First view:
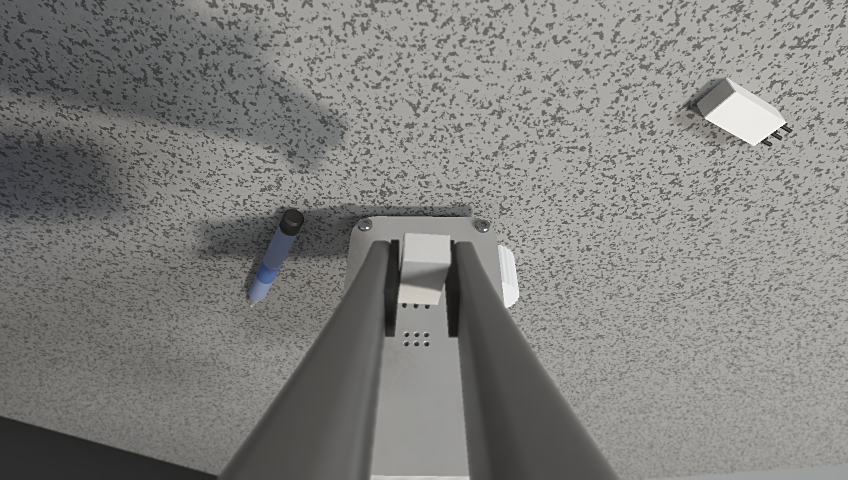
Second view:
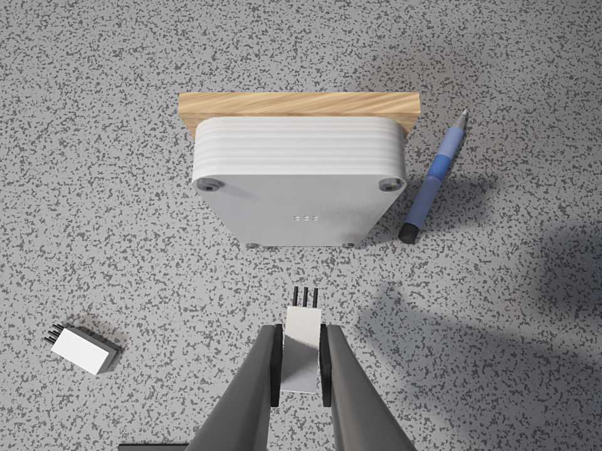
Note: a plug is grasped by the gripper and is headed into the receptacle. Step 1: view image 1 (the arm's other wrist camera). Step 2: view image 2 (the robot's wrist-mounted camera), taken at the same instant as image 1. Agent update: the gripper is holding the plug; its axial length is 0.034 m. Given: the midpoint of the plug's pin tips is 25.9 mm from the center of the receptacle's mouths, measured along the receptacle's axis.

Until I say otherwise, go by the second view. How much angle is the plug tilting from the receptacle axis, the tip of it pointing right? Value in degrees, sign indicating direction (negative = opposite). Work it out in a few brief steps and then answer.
Tip at (306, 288)
30 mm back along its center line: (298, 379)
If it were straight, that would be at (306, 378)
The difference has a component of 7.8 px left
At about 3.02 px/mm, that's 7.8 / 3.02 = 2.6 mm
Its rear end leans asin(2.6 / 30) = 5° that way, so its tip points right
=> 5

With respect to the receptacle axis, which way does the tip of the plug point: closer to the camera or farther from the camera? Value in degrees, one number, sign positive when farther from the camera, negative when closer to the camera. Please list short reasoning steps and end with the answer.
Tip at (306, 288)
30 mm back along its center line: (298, 379)
If it were straight, that would be at (306, 378)
The difference has a component of 2.1 px closer to the camera
At about 0.53 px/mm, that's 2.1 / 0.53 = 4.0 mm
Its rear end leans asin(4.0 / 30) = 8° that way, so its tip points farther from the camera
=> 8

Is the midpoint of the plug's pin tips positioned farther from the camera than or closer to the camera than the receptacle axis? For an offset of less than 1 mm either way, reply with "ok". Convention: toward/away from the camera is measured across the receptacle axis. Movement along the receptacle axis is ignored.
ok
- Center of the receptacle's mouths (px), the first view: (416, 338)
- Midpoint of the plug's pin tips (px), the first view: (415, 301)
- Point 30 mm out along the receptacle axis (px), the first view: (416, 294)
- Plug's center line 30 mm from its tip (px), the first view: (425, 254)
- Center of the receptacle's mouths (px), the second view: (305, 218)
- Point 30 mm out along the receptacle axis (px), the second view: (306, 300)
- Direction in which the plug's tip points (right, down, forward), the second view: [0.09, -0.93, 0.36]
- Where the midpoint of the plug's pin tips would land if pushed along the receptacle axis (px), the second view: (305, 218)
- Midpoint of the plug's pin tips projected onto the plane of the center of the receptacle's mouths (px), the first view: (416, 338)

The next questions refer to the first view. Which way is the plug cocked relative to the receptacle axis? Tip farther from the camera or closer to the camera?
Farther
